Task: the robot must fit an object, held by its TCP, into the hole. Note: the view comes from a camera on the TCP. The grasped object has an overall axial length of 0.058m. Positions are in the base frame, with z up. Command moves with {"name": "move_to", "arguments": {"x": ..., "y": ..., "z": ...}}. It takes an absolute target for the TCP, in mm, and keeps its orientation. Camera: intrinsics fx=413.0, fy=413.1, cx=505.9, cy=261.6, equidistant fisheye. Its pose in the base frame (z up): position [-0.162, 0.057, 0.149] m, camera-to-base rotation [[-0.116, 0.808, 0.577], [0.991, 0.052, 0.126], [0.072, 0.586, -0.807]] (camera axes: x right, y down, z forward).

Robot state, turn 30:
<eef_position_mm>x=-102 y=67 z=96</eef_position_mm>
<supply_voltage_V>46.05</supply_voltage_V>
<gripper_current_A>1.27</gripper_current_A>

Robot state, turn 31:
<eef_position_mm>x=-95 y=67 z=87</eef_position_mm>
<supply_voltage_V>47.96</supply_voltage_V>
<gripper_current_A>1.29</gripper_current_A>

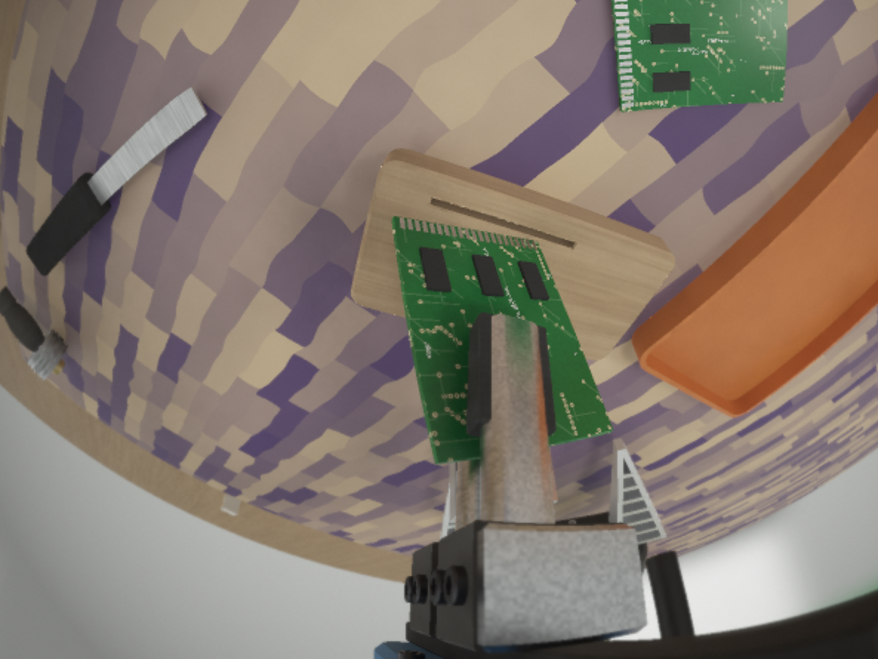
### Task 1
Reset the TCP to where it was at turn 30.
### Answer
{"name": "move_to", "arguments": {"x": -102, "y": 67, "z": 96}}
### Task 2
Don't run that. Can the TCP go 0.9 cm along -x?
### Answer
{"name": "move_to", "arguments": {"x": -104, "y": 67, "z": 87}}
